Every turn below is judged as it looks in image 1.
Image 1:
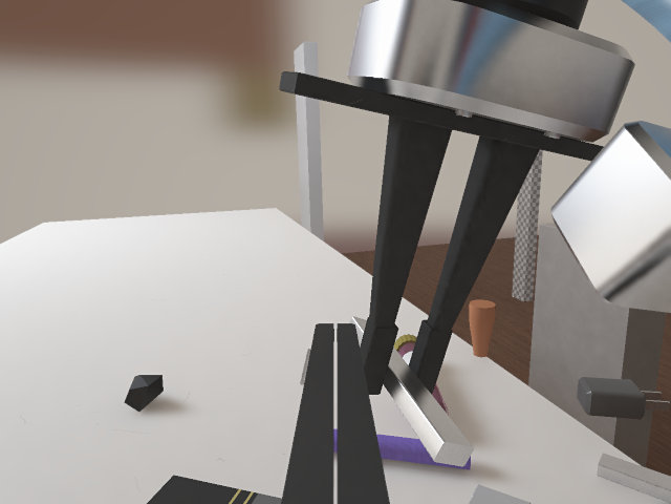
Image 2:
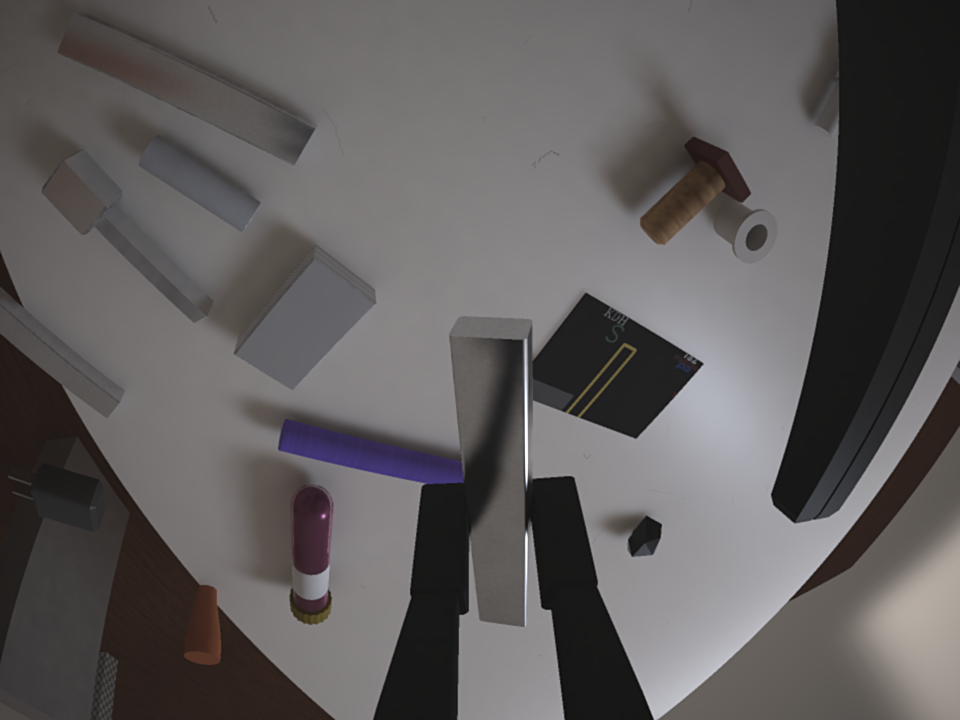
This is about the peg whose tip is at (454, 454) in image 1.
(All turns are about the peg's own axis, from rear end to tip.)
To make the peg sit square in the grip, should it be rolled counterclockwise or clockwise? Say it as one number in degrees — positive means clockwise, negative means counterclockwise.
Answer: -13.2
